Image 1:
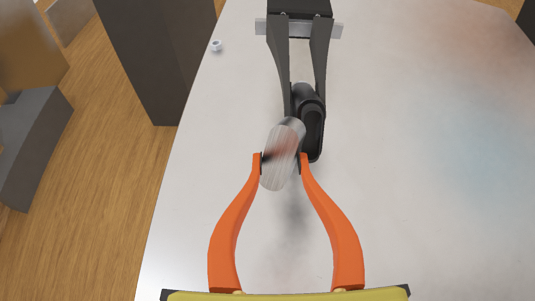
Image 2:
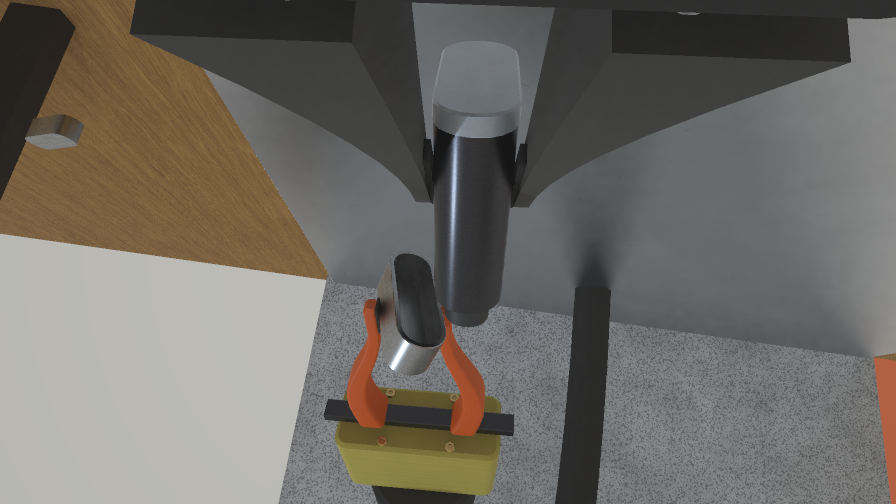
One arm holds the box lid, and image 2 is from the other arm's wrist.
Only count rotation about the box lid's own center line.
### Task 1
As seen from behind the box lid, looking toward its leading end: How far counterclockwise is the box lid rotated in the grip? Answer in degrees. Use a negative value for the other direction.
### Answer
-15
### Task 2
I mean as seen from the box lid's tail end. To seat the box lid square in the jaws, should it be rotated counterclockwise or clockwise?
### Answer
Counterclockwise
